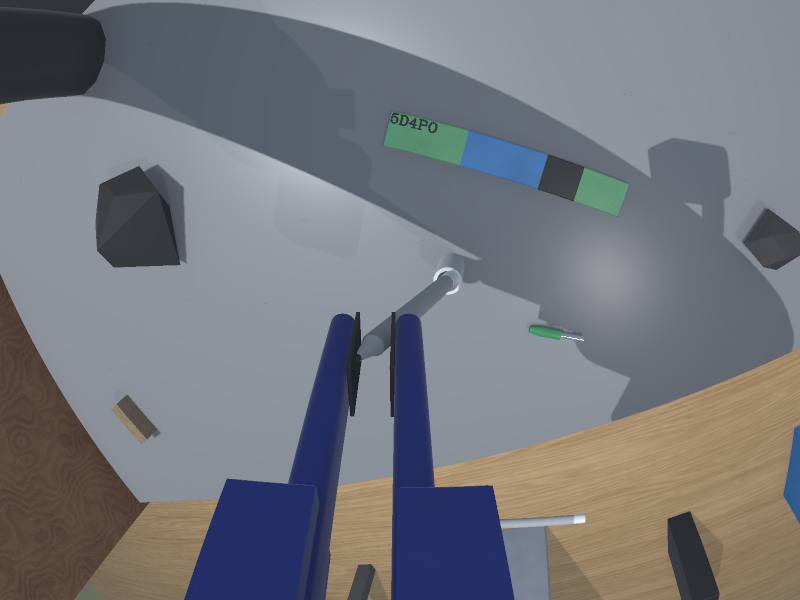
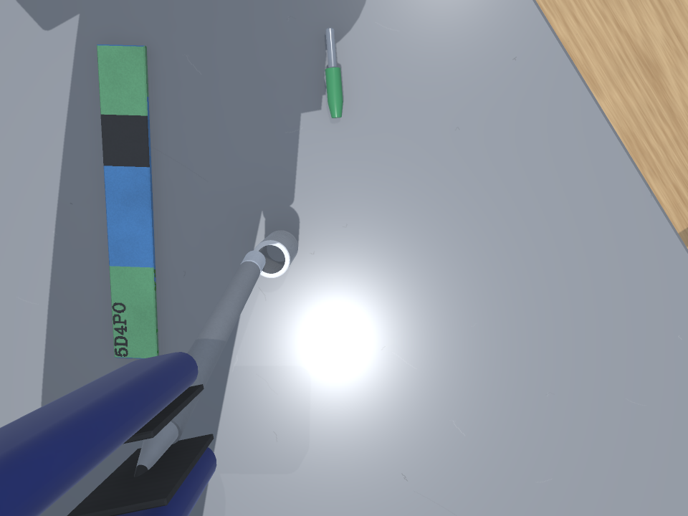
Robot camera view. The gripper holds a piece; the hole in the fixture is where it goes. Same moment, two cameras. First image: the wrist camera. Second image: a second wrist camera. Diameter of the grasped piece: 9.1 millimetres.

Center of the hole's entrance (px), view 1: (447, 281)
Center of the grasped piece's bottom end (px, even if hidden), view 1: (451, 277)
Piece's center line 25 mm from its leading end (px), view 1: (438, 288)
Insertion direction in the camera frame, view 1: [0.18, -0.37, 0.91]
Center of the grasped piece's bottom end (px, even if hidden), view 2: (255, 259)
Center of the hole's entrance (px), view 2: (270, 259)
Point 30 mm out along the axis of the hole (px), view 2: (257, 274)
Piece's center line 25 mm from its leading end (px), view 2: (241, 285)
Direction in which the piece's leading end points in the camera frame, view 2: [0.06, -0.40, 0.92]
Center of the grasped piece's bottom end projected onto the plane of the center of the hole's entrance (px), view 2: (258, 256)
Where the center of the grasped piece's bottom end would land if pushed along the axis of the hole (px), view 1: (452, 274)
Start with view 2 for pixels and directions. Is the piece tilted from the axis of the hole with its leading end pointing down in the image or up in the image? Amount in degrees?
12.5 deg up
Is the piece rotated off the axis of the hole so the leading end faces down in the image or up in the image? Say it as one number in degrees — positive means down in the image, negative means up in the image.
-12.5
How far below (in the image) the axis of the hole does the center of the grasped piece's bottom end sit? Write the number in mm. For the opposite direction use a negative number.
-1
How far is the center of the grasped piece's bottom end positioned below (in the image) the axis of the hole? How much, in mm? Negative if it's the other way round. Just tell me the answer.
-1
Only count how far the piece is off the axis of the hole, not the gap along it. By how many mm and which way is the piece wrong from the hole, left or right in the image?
5 mm left
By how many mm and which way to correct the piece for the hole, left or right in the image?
5 mm right
